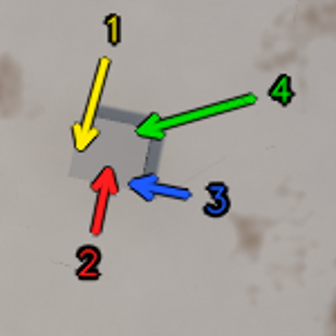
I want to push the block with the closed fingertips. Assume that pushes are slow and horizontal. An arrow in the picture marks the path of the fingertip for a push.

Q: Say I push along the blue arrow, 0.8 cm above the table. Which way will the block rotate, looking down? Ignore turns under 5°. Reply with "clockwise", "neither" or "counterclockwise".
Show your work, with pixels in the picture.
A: The push goes from (186, 194) to (134, 184).
In the picture, it goes mostly left.
The center of mass is at (112, 152).
The push's line passes below the center of mass.
Pushing left, below the center of mass, turns it clockwise.
Answer: clockwise
